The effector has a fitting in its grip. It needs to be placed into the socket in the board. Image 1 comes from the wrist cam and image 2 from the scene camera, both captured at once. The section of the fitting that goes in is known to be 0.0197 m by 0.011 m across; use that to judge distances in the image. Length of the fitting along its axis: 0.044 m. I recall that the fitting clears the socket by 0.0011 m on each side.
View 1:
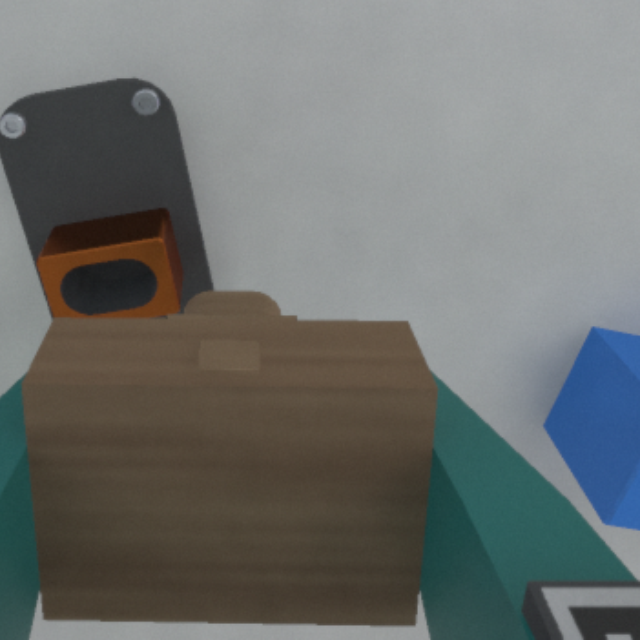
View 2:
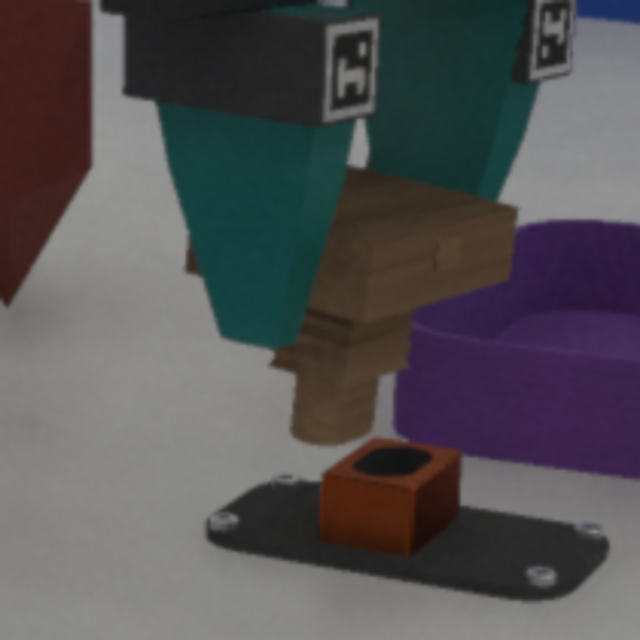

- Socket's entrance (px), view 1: (108,287)
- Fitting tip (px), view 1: (232,314)
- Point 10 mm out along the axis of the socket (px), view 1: (100,316)
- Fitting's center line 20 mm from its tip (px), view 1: (231,383)
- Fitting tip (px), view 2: (331,433)
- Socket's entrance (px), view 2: (393,461)
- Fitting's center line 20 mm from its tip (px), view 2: (344,329)
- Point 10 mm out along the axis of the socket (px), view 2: (395,412)
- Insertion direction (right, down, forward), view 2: [-0.04, 0.92, 0.39]
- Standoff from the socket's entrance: 13 mm
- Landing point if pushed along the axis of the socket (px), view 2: (328,496)
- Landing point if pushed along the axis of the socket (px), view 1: (231,277)

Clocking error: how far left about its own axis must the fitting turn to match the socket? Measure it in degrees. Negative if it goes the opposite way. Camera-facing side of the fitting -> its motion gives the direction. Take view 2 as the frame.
-10

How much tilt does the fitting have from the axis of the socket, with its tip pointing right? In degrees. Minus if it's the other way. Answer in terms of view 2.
-5

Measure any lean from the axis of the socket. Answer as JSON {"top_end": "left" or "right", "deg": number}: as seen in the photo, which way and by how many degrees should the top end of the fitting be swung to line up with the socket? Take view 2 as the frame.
{"top_end": "left", "deg": 5}

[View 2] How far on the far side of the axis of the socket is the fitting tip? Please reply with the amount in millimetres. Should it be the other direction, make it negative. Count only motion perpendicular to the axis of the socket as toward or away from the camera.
-24

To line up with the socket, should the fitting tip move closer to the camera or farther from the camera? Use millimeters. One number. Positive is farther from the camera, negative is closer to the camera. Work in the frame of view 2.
24

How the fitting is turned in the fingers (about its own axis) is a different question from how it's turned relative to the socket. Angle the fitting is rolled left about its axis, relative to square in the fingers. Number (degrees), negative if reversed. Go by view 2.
0

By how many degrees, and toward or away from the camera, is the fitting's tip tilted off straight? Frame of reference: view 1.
4 degrees, away from the camera.

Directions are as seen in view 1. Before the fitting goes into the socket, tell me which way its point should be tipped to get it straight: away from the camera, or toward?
Toward
